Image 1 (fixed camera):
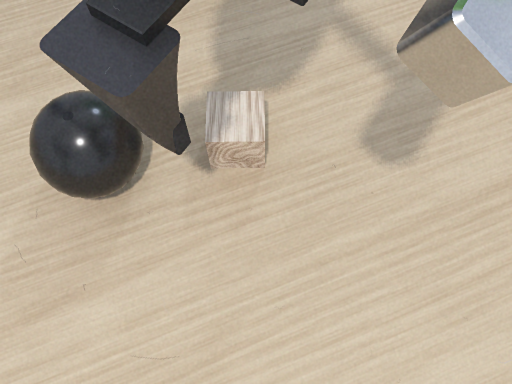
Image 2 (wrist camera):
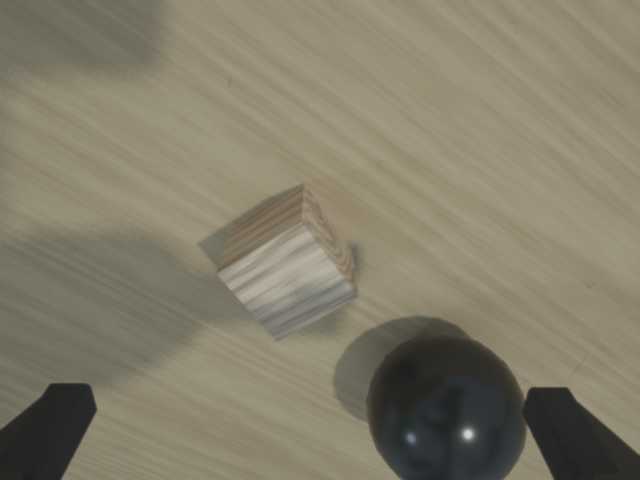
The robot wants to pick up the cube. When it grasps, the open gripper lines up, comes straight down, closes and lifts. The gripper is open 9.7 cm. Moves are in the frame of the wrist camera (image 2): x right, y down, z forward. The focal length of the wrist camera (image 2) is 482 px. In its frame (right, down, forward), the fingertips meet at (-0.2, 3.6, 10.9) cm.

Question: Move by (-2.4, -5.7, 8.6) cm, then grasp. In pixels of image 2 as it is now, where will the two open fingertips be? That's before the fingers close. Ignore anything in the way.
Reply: (135, 186) and (375, 189)

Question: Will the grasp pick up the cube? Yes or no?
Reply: No

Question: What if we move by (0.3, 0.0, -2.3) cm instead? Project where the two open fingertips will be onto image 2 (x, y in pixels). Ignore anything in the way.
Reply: (51, 440) and (597, 443)
